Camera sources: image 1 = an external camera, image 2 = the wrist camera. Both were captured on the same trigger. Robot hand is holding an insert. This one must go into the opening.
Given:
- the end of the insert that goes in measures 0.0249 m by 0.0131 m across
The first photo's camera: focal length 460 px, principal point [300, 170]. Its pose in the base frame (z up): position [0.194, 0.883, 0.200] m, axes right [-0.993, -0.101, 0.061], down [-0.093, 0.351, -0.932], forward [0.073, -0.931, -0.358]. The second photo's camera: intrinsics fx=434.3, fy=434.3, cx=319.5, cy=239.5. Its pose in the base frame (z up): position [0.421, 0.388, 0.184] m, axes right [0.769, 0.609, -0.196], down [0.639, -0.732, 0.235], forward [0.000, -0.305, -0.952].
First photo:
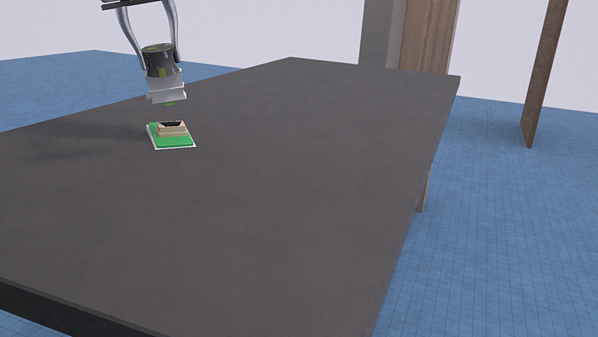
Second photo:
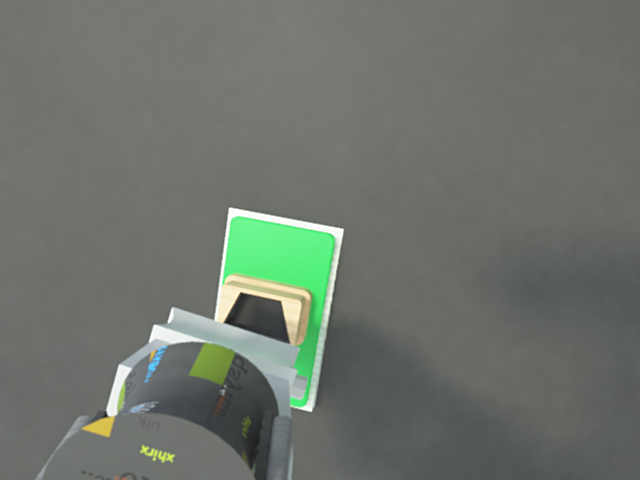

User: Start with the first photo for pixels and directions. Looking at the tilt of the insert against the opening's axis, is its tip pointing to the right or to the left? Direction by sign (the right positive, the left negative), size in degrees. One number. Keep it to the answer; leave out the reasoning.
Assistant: 10

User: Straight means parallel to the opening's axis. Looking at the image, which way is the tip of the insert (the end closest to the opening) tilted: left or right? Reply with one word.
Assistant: right

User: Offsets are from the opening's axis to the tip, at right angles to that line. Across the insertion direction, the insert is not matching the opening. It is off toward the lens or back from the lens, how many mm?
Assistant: Back from the lens, 2 mm.

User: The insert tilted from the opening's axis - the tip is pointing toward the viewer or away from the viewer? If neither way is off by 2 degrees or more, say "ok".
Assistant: ok

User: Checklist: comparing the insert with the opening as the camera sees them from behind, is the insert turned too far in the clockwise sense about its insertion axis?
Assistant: Yes

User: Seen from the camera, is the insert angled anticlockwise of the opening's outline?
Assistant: No
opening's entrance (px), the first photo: [171, 124]
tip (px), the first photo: [170, 103]
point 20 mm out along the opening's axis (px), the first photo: [170, 110]
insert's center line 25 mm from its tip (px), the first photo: [166, 86]
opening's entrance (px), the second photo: [257, 316]
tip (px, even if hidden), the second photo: [232, 346]
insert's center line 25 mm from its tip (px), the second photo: [215, 380]
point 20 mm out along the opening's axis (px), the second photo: [240, 332]
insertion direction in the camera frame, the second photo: [0.18, -0.13, 0.97]
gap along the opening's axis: 28 mm
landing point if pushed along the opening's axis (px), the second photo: [257, 321]
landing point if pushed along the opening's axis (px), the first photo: [170, 123]
